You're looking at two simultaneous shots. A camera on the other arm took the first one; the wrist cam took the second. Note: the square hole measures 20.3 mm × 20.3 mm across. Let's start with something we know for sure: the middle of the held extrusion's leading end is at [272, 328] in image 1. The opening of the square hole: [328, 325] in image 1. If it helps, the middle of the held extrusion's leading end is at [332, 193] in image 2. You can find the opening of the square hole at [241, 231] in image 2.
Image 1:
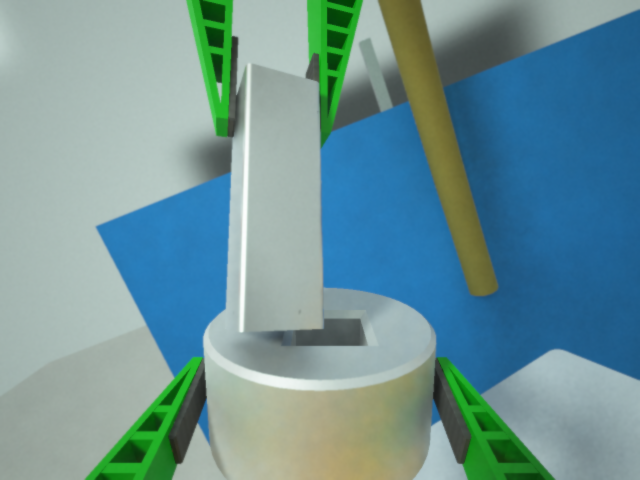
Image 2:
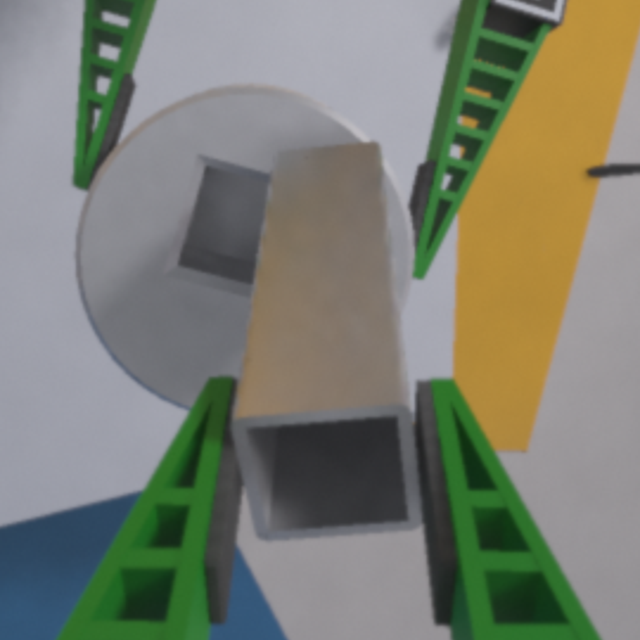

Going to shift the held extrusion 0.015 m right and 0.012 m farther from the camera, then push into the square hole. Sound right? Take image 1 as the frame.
No. Tilt the held extrusion's tail end 21.4° closer to the camera, pivoting on its tip. Twist it 23.7° clockwise, as seen from its tail end. Then make that move, and guide it straight in.

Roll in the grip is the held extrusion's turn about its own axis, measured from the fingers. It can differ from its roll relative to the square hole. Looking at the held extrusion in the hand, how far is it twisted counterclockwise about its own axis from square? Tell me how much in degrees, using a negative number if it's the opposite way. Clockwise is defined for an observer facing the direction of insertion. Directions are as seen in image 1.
6.9
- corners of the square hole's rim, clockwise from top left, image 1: [295, 312], [360, 312], [369, 342], [289, 342]
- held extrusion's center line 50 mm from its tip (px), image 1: [274, 141]
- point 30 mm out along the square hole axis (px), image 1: [329, 220]
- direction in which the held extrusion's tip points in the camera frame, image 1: [0.02, 0.98, -0.21]
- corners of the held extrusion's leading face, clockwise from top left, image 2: [271, 151], [380, 140], [389, 233], [286, 243]
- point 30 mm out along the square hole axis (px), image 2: [236, 271]
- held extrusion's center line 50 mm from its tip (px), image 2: [330, 385]
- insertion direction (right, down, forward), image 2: [-0.09, -0.07, 0.99]
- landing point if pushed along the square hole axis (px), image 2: [330, 189]
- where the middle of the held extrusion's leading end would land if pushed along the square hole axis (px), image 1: [272, 346]

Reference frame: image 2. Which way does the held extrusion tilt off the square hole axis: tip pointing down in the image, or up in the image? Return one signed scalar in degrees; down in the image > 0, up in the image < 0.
-20.8

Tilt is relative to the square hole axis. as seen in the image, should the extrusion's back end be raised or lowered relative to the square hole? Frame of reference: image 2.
it should be raised.
